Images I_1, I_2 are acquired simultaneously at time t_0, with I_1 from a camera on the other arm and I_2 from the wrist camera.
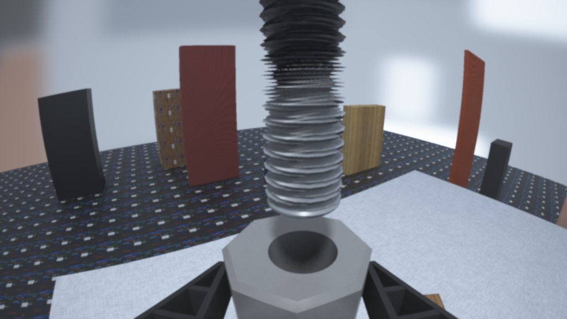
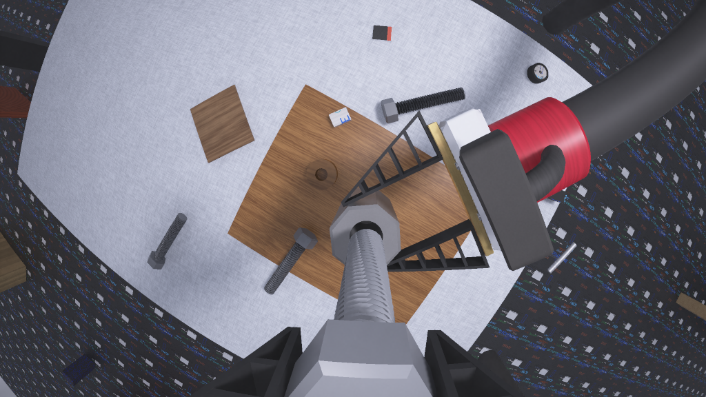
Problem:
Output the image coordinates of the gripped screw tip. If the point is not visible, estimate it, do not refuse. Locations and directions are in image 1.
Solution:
(303, 200)
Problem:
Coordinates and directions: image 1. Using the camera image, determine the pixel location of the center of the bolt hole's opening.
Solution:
(302, 249)
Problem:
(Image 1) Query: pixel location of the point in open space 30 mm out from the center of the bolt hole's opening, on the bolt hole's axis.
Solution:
(303, 152)
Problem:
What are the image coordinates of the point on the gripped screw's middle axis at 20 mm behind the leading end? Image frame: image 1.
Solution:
(303, 125)
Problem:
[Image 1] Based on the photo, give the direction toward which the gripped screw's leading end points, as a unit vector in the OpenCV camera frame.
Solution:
[0.02, 0.95, 0.32]
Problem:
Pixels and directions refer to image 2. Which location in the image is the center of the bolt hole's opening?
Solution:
(366, 236)
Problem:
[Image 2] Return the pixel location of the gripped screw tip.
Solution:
(366, 245)
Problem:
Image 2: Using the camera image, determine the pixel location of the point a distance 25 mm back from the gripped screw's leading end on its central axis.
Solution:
(365, 260)
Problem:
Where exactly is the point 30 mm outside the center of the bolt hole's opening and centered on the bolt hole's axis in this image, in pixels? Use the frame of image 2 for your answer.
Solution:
(365, 253)
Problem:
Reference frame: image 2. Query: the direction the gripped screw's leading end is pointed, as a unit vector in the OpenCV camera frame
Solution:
[0.03, -0.17, 0.99]
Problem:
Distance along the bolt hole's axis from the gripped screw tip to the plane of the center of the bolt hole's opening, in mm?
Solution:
16.6 mm
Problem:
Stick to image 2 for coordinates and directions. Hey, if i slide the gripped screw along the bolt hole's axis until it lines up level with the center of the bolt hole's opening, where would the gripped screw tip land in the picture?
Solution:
(366, 236)
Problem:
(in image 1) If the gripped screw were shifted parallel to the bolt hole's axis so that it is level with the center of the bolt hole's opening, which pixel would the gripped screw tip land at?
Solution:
(302, 249)
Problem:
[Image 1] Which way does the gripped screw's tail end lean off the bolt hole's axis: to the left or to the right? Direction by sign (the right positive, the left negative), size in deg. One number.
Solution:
0
